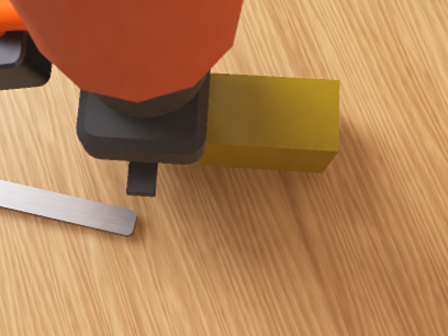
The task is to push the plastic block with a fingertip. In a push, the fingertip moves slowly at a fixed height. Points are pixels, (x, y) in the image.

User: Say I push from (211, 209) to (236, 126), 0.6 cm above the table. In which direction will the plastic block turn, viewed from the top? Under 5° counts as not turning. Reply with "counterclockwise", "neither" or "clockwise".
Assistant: clockwise

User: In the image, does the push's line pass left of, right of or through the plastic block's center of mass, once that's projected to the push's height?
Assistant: Left of it

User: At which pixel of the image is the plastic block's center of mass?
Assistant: (265, 124)

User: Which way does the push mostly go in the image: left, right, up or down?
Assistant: up
